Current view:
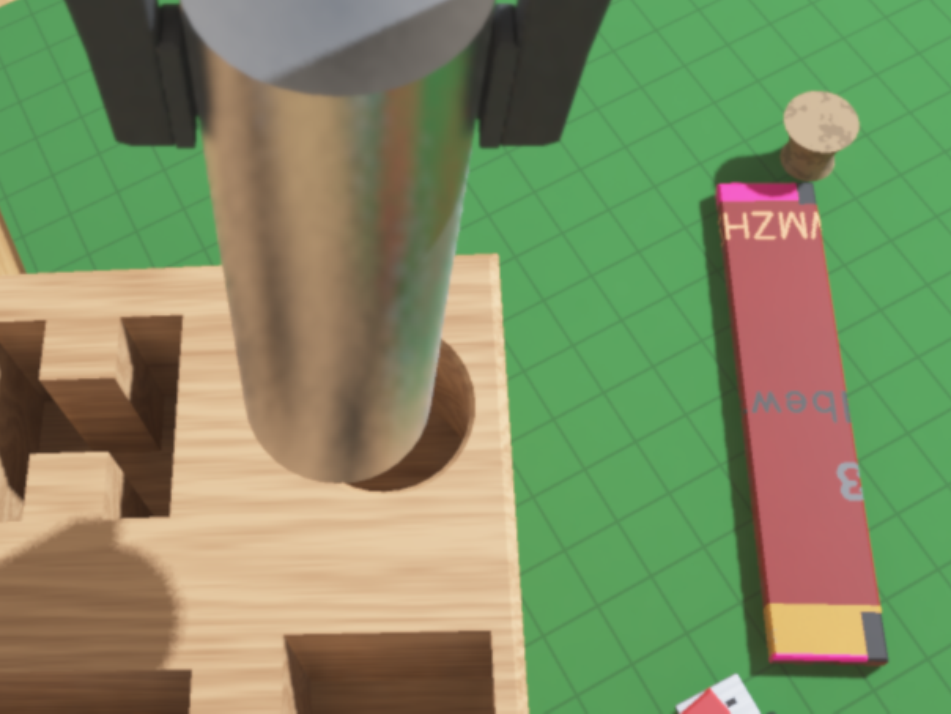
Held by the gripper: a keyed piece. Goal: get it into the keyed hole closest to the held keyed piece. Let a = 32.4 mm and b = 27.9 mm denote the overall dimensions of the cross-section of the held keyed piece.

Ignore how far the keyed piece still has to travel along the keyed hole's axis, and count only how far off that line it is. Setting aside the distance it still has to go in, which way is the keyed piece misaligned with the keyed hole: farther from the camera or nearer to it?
Nearer
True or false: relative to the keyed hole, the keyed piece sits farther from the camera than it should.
False
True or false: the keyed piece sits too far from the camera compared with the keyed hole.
False
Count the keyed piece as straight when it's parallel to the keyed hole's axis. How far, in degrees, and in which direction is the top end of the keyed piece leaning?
5° to the right
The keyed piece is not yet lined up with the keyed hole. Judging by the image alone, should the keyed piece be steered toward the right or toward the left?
Toward the right
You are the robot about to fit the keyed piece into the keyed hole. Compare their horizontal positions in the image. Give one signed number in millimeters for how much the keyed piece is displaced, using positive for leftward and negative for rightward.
+6.8 mm
